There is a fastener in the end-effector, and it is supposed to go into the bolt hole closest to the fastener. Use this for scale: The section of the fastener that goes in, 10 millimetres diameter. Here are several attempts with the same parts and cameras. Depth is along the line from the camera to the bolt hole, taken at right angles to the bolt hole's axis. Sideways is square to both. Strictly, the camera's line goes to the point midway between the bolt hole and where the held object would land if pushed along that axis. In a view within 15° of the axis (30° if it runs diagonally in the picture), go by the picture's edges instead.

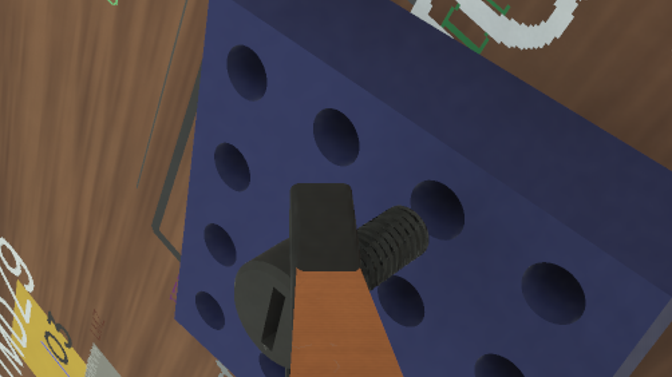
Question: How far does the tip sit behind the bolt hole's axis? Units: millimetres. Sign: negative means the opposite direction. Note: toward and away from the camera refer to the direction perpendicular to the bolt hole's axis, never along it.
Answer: 0
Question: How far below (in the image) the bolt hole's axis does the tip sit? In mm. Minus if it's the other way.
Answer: 0
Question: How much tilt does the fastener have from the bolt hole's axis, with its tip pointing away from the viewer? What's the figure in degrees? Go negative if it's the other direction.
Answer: 0
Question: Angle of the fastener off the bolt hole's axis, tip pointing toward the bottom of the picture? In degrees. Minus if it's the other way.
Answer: 0
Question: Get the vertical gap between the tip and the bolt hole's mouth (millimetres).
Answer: 9 mm

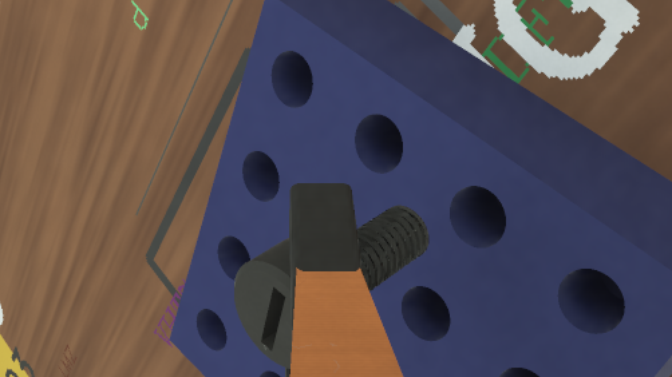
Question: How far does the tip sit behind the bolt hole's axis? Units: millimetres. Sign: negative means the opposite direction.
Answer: 3
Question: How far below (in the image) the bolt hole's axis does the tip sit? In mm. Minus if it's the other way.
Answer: -3
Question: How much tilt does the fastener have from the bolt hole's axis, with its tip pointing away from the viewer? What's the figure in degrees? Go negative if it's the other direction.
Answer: -7
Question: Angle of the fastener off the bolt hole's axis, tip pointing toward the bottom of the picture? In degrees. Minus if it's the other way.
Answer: -7
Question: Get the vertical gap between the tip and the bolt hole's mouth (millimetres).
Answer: 16 mm

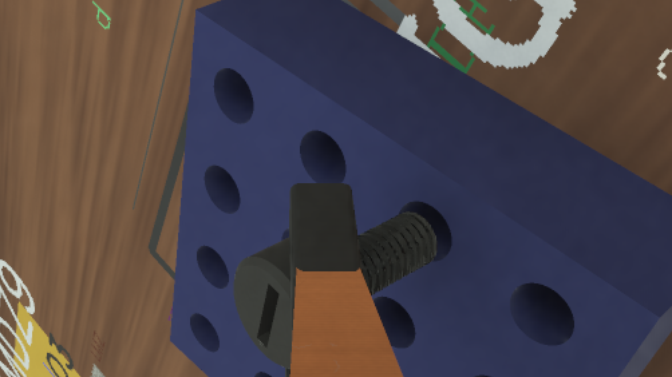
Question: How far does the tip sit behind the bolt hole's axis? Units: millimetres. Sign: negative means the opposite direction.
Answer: -3
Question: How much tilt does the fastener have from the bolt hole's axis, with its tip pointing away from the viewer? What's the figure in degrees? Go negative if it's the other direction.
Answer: -3
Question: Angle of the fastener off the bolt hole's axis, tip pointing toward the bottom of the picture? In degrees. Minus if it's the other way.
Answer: 5
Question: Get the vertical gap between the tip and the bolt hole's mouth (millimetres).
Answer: 5 mm

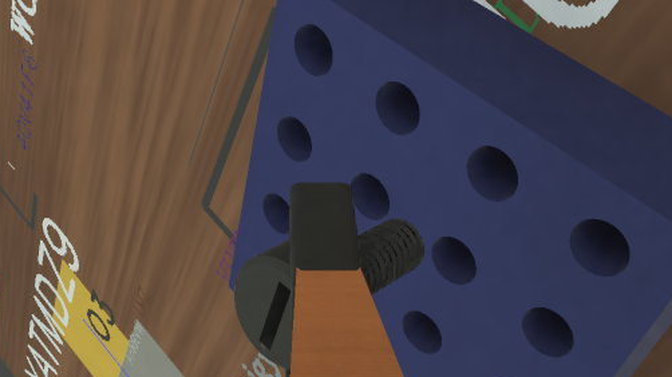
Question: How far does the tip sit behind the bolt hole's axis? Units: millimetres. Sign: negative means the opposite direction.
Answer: -1
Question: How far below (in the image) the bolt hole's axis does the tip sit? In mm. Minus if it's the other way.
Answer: 2
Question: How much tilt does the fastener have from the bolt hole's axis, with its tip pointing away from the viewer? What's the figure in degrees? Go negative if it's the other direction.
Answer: 7
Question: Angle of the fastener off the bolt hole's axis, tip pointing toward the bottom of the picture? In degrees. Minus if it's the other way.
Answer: 2
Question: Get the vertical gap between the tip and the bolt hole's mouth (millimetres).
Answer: 30 mm

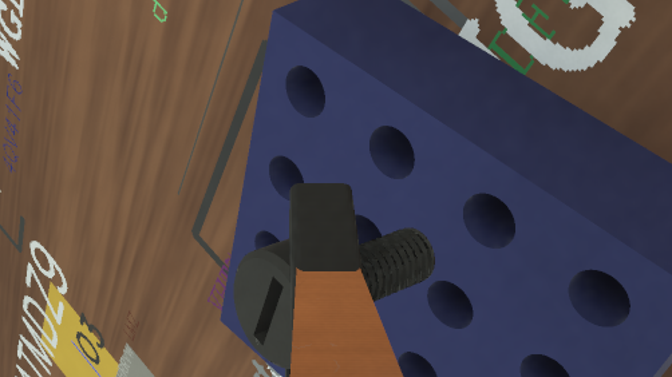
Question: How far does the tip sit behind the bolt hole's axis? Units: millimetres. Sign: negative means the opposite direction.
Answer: -4
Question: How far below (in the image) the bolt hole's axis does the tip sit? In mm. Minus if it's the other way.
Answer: -3
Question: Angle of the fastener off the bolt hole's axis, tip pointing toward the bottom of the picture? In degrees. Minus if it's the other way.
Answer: 10
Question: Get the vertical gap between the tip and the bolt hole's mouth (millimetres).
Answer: 24 mm
